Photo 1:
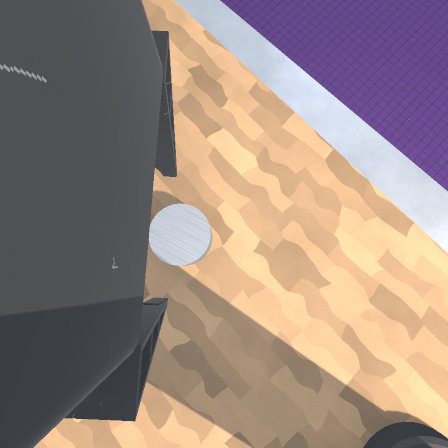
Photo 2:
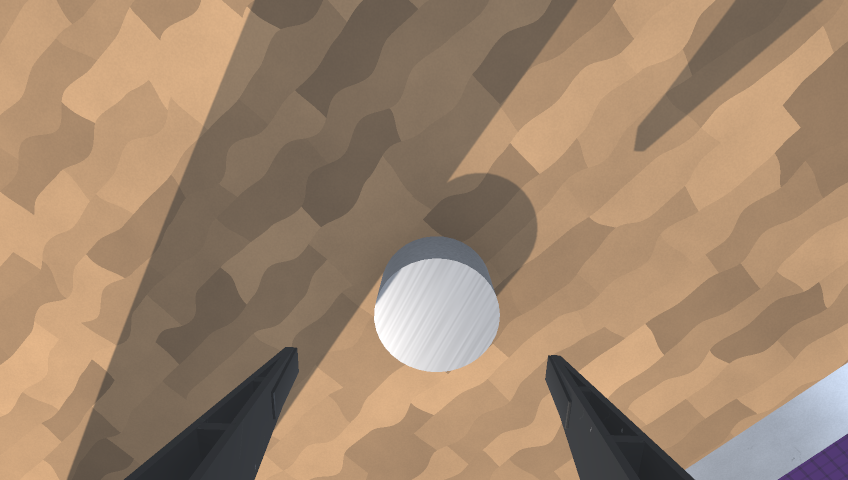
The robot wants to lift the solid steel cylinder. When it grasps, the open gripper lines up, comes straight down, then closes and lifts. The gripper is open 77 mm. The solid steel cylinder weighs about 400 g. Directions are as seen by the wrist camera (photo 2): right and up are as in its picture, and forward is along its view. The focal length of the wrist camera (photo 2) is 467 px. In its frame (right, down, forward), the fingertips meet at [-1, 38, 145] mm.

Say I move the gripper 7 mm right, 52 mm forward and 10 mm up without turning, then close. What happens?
It's held firmly, and lifts cleanly.
